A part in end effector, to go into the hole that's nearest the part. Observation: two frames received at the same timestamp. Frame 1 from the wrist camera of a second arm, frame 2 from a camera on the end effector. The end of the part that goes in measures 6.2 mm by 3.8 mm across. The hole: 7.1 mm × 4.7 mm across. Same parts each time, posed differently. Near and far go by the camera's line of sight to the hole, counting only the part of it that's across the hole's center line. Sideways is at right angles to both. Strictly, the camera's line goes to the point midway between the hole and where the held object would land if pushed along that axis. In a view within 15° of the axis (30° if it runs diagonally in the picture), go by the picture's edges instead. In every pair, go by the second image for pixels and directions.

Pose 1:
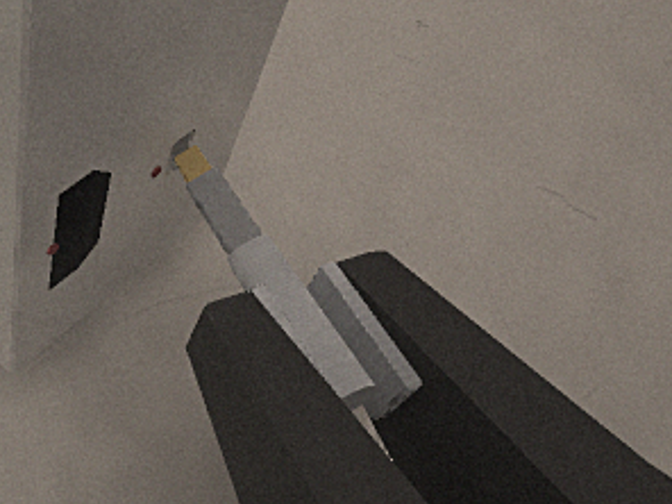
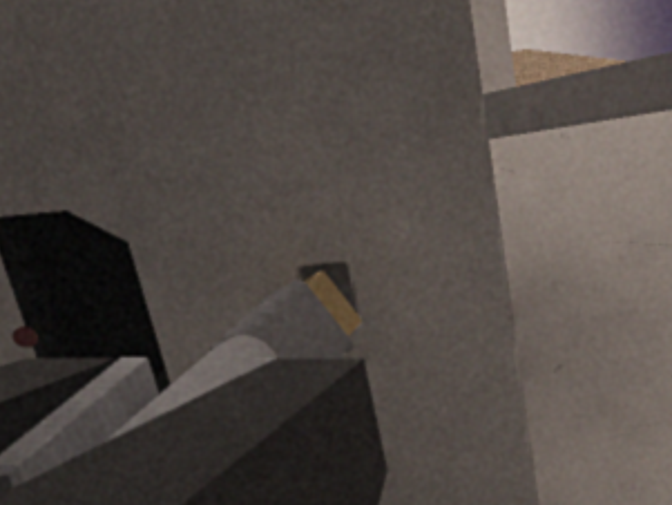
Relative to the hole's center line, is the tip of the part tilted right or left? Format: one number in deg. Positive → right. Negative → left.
21.8
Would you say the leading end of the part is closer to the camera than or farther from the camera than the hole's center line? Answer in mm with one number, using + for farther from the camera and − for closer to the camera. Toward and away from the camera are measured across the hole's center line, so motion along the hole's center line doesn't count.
-0.1
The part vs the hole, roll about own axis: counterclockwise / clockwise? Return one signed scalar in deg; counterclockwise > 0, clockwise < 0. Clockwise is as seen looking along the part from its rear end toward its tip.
28.0
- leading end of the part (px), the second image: (328, 303)

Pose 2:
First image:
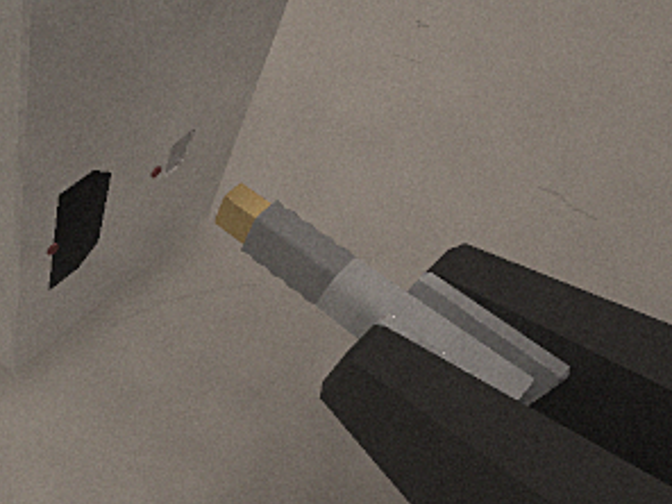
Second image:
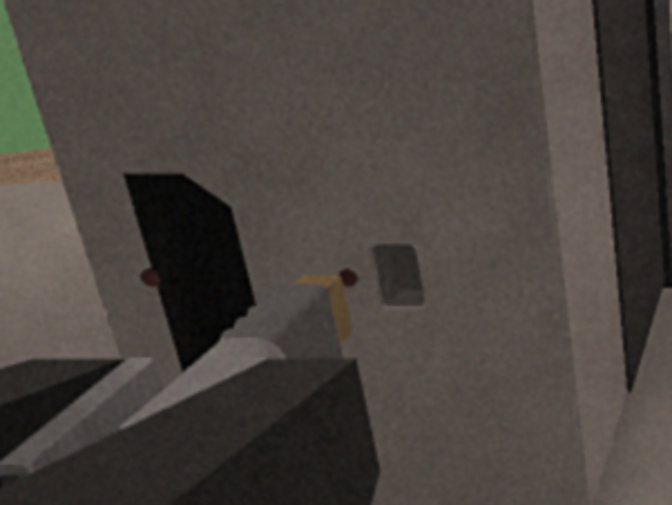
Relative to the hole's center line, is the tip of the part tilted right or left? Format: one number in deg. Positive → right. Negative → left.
0.0
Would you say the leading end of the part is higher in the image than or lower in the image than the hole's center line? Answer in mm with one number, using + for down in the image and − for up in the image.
-1.4
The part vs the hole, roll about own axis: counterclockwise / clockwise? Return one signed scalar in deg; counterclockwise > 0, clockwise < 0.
0.0
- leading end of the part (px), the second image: (328, 303)

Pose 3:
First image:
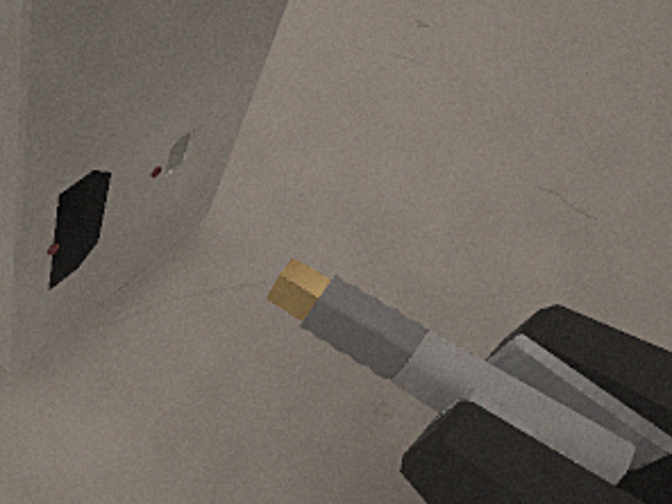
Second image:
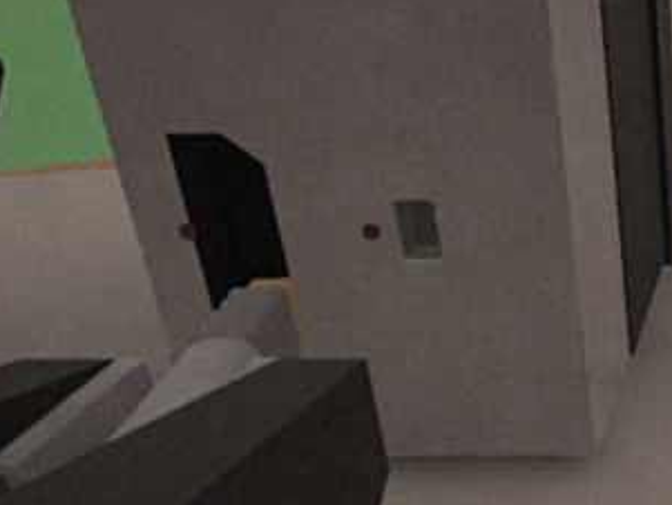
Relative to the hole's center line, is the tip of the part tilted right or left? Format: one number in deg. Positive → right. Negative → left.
-8.2
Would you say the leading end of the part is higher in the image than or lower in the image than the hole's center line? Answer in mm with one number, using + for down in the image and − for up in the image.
0.5
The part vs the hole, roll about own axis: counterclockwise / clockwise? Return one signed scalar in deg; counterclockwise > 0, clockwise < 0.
0.0
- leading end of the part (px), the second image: (280, 307)

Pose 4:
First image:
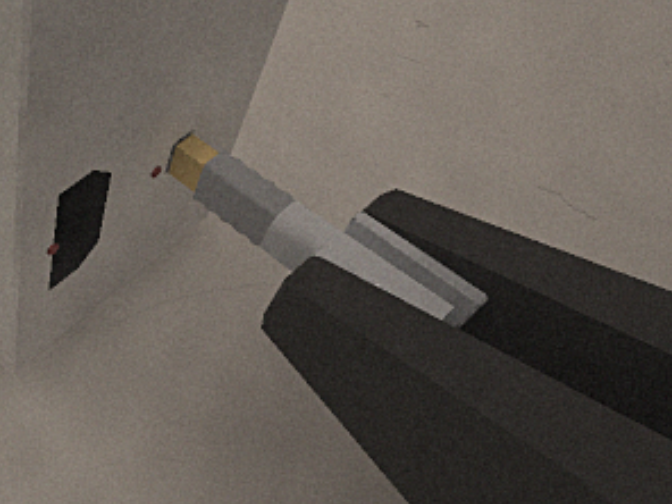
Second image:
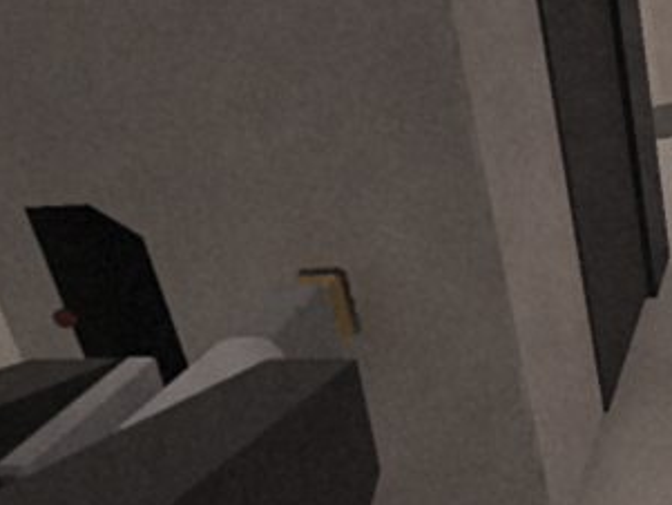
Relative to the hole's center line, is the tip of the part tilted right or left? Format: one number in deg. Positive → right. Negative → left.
0.0
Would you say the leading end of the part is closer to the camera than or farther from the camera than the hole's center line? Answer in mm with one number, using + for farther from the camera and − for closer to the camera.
0.0
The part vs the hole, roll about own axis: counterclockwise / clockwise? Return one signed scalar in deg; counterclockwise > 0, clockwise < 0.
0.0
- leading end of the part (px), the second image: (328, 303)

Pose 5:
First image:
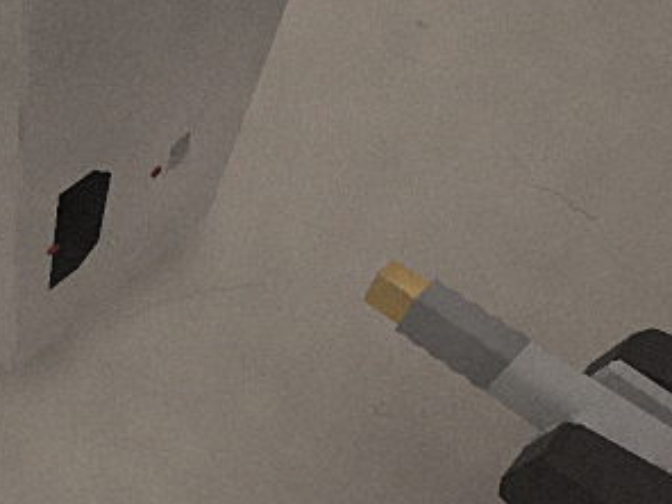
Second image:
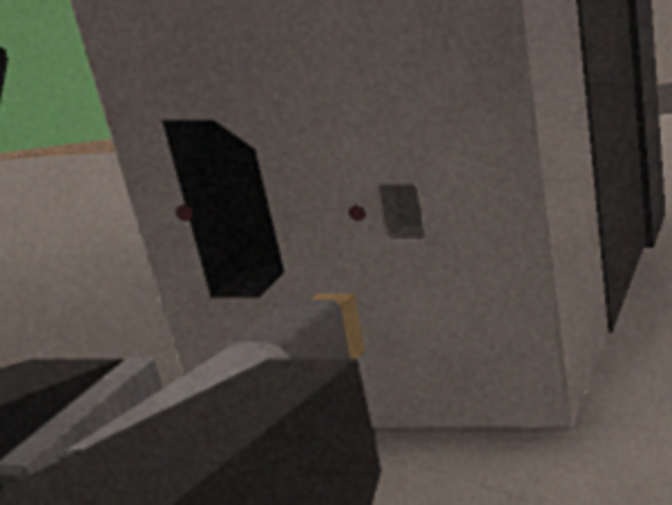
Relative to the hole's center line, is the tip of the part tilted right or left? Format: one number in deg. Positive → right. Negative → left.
1.5
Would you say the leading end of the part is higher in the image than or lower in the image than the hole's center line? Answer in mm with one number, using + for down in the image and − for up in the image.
1.4
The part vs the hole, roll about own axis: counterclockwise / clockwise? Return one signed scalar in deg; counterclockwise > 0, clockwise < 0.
0.0
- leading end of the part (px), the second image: (342, 322)
